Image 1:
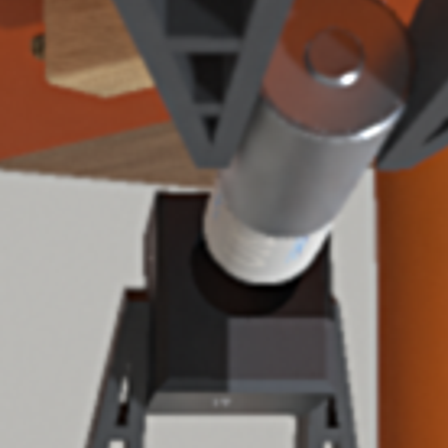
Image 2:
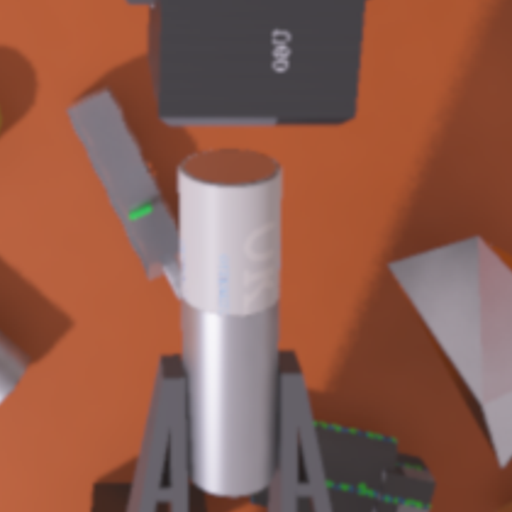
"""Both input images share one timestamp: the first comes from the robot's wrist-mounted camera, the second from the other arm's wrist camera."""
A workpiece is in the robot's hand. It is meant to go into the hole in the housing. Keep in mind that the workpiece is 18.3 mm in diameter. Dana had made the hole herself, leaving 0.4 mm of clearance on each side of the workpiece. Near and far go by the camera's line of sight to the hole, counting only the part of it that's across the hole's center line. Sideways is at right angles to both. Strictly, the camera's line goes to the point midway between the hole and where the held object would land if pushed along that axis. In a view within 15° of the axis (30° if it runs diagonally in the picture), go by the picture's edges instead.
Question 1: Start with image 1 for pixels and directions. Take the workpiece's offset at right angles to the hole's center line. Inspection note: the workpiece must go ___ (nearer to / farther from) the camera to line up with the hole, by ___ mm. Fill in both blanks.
Nearer to, 2 mm

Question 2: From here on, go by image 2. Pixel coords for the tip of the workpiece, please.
(230, 165)

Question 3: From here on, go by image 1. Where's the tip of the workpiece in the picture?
(262, 227)

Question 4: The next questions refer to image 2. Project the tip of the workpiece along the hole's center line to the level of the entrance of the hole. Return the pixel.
(233, 84)

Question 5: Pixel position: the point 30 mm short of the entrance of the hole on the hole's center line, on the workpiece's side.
(229, 243)

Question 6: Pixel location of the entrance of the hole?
(236, 87)

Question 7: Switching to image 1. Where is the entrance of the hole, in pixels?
(246, 263)

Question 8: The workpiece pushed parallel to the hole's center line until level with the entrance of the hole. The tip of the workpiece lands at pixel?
(248, 252)

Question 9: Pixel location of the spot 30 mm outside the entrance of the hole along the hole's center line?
(277, 211)

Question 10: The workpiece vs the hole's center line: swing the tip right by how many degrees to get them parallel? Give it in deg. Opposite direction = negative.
-2

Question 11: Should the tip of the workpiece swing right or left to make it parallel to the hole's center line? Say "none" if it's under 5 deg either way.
none
